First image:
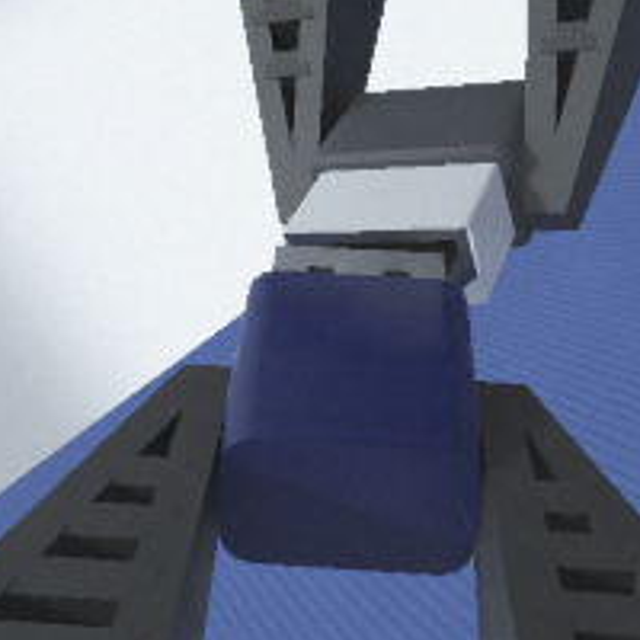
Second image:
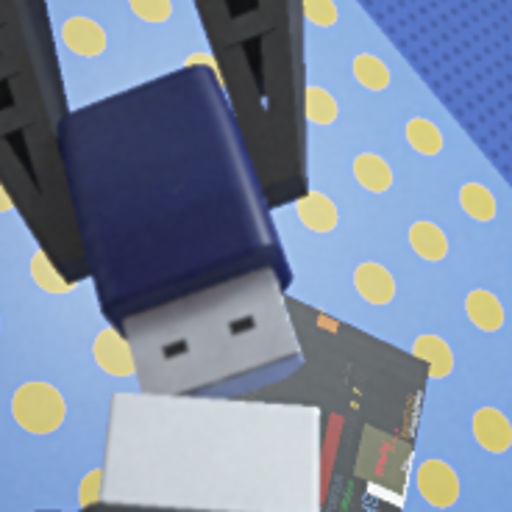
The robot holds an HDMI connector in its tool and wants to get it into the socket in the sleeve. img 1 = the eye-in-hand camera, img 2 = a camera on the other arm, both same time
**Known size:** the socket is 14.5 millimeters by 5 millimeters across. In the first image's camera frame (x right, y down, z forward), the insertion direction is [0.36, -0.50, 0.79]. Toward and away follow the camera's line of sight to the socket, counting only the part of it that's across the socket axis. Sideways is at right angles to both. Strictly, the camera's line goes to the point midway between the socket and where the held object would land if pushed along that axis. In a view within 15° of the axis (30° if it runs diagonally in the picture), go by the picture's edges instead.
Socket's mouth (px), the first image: (382, 266)
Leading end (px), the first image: (358, 271)
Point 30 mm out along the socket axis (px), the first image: (245, 516)
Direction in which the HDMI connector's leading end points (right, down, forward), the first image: [0.06, -0.41, 0.91]
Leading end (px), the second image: (227, 389)
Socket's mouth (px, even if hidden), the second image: (213, 420)
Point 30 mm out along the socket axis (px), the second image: (231, 149)
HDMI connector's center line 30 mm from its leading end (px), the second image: (145, 120)
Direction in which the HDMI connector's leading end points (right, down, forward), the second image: [0.24, 0.84, -0.48]
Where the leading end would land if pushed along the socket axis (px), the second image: (226, 415)
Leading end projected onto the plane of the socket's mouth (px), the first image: (367, 255)

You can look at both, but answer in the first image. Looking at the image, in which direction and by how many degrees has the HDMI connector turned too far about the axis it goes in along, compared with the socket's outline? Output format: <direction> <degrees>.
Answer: clockwise 16

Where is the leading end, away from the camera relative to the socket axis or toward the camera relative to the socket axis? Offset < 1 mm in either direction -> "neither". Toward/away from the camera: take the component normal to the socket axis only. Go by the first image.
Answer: neither

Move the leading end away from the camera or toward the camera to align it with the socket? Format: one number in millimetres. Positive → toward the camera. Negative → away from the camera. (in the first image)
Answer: -0.3

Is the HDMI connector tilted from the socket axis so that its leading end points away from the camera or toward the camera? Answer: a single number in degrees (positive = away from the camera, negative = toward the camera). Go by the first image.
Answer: 14

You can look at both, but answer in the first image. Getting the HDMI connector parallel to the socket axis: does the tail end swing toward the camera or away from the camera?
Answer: Away

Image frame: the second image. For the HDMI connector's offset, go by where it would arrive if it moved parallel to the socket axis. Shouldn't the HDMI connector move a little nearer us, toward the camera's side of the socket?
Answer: No

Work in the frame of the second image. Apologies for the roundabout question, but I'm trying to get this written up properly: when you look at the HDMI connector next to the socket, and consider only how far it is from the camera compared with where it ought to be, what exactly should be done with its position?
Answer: Move it farther from the camera

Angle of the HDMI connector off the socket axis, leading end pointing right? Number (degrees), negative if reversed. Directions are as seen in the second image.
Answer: 19
